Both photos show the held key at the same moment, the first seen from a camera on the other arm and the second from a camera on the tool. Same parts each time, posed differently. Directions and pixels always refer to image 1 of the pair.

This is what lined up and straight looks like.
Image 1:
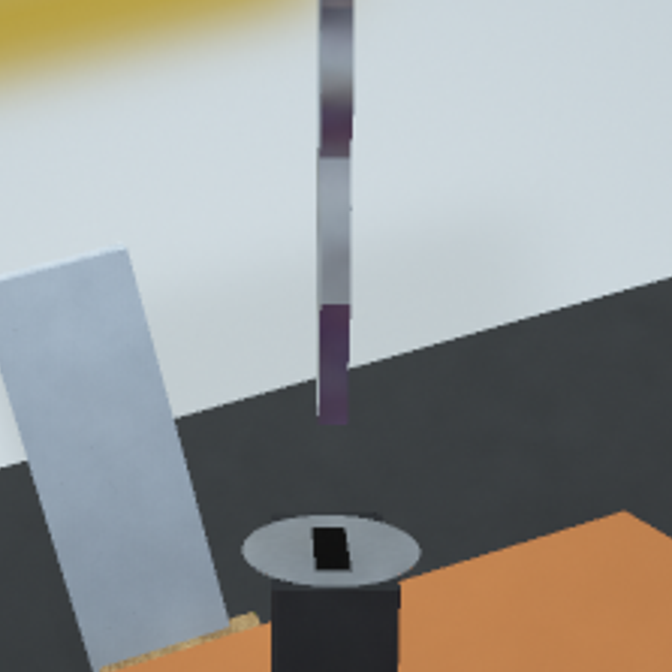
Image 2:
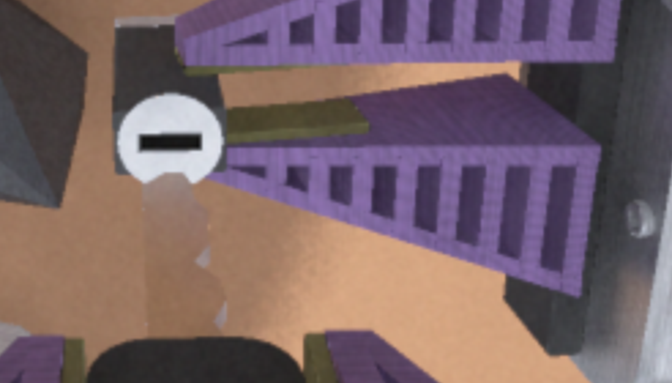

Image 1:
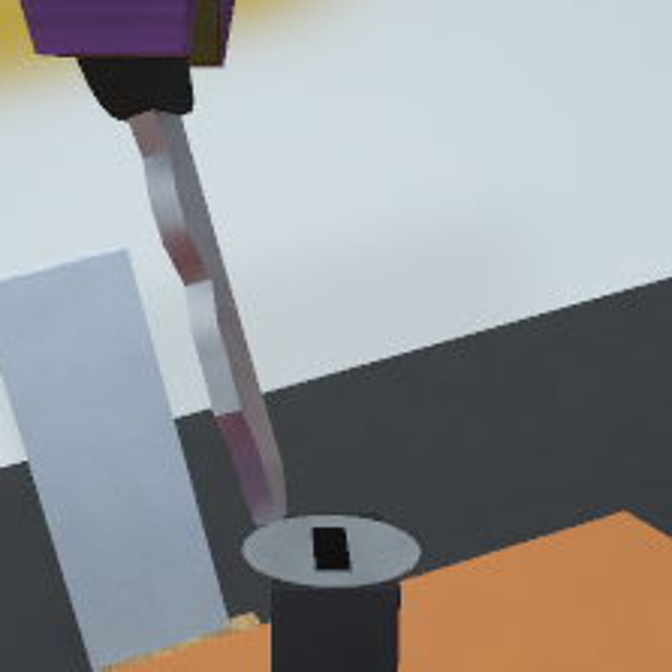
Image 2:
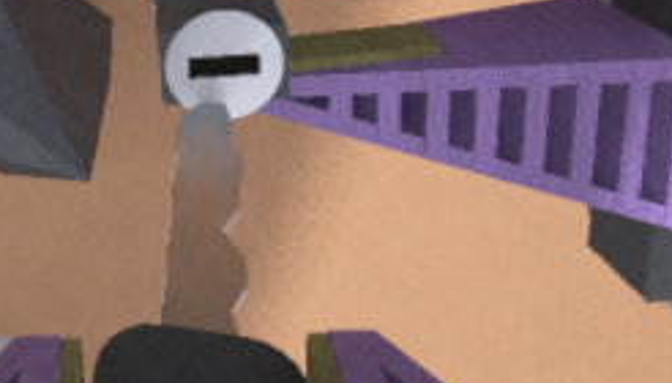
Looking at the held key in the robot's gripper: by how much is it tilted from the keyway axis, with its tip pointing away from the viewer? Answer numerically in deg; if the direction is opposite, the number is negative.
-7.1
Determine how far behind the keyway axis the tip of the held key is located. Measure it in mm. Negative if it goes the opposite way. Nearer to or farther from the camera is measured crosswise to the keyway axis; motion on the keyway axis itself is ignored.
1

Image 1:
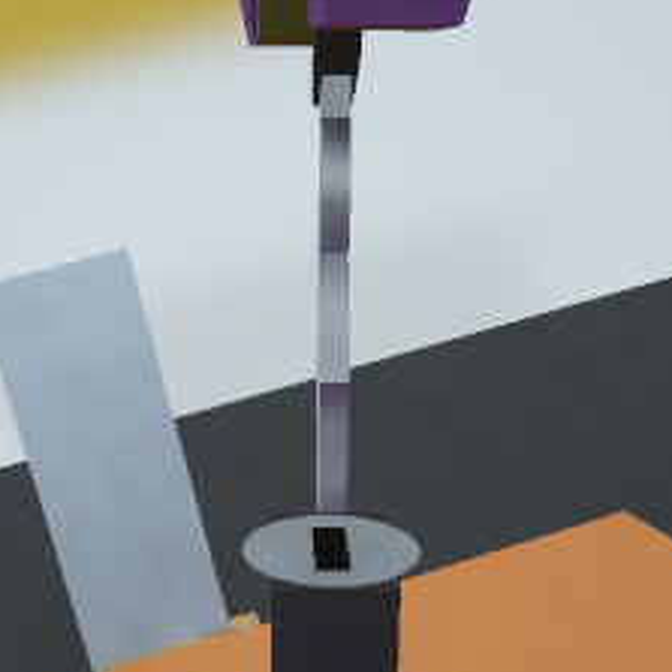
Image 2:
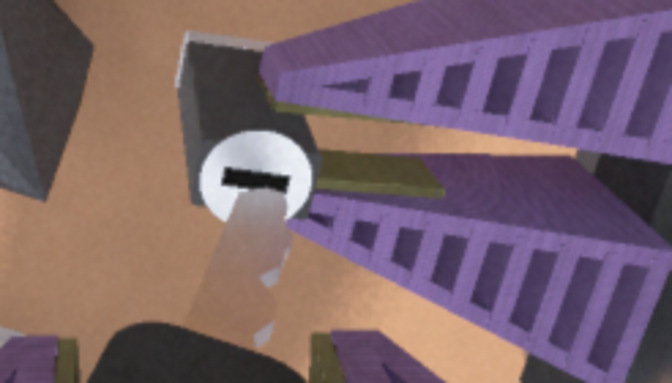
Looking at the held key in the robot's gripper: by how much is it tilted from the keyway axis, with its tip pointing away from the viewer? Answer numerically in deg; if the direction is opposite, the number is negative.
-17.0
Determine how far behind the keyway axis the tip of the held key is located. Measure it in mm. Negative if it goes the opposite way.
-2

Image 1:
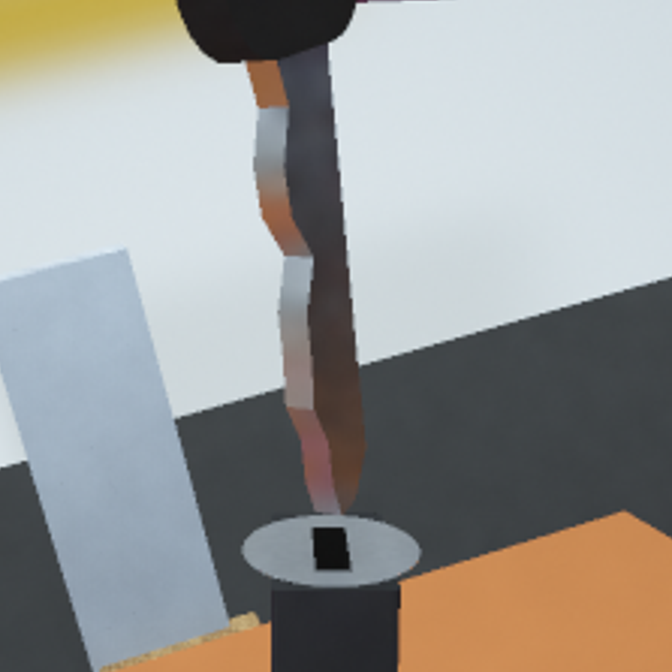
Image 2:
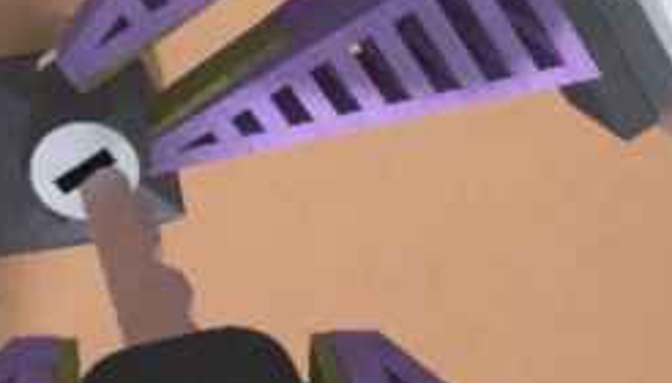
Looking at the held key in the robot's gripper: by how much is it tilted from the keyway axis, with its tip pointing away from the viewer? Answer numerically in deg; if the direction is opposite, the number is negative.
8.6
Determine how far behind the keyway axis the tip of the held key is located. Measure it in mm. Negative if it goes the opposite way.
-4
